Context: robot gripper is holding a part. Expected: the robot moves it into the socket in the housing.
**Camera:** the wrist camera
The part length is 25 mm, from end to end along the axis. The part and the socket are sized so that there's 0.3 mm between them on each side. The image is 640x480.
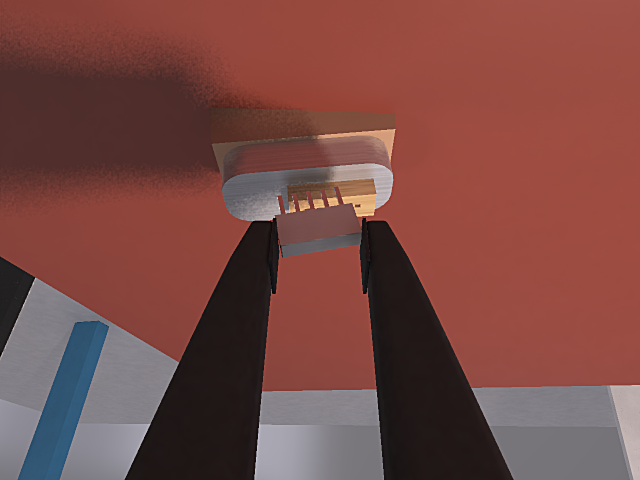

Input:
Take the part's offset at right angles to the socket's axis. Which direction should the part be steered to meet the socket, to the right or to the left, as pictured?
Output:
It should be steered to the right.

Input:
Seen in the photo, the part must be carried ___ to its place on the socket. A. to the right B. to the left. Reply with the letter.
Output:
A

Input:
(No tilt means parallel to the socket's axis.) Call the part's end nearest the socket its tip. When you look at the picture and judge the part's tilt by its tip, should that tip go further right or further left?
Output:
The tip should go further right.

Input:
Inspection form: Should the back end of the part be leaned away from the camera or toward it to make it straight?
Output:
The back end should be leaned 8.9° away from the camera.

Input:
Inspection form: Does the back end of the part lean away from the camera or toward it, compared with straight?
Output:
The back end leans 8.9° toward the camera.

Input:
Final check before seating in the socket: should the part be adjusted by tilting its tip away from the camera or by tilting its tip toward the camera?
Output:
It should be adjusted by tilting its tip 8.9° toward the camera.

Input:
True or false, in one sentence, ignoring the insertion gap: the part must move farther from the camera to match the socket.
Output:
True, it must move farther from the camera.

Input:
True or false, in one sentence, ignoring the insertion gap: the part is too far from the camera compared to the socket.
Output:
False, it is not too far from the camera.

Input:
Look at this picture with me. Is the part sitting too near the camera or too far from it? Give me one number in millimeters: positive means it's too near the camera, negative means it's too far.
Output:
+22.0 mm
